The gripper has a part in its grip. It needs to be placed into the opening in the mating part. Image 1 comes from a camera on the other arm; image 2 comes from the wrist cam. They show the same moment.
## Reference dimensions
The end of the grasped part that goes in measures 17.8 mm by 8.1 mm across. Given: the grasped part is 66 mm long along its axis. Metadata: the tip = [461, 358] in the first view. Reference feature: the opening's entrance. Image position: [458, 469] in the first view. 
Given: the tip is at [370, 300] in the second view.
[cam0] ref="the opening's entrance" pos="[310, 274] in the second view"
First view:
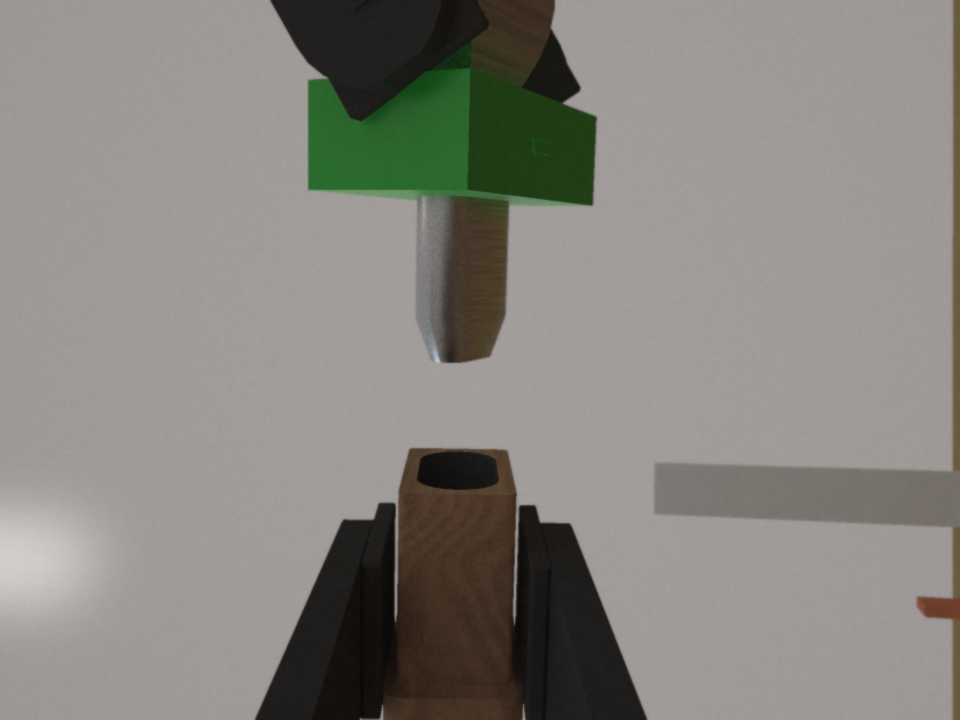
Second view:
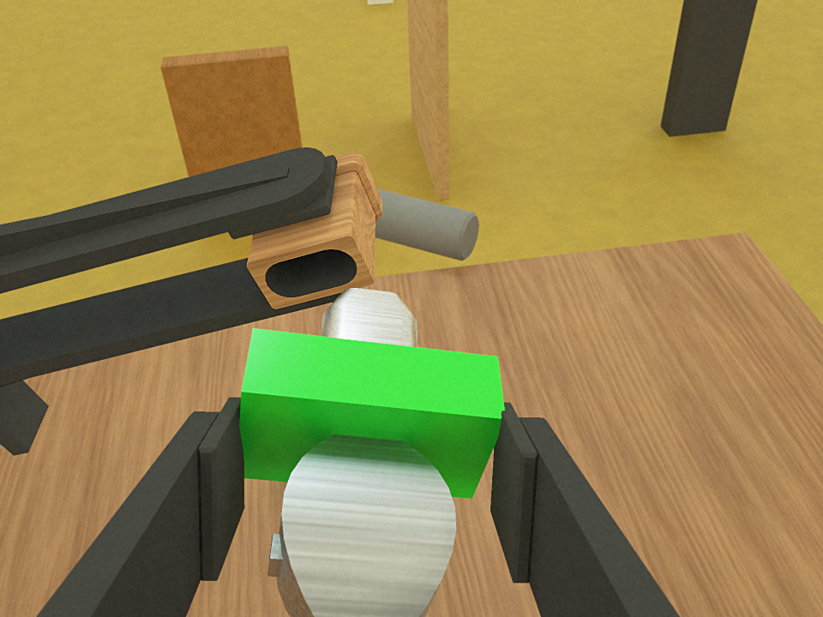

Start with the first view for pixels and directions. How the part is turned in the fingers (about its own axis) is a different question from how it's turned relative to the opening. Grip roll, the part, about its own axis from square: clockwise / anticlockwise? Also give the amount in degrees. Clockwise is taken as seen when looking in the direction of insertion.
7° clockwise
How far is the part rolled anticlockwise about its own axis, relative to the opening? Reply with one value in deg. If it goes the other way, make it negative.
-28
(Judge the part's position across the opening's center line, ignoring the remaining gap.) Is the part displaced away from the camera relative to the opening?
Yes
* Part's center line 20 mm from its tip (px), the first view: [464, 213]
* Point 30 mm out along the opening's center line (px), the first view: [463, 231]
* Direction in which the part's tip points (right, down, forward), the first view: [-0.03, 0.99, 0.14]
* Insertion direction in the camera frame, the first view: [-0.02, 0.99, 0.13]
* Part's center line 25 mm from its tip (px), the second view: [367, 400]
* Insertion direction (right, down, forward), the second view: [-0.02, -0.69, 0.72]
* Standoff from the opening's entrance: 12.6 mm
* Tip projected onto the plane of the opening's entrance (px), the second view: [372, 258]
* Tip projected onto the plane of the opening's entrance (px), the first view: [459, 445]
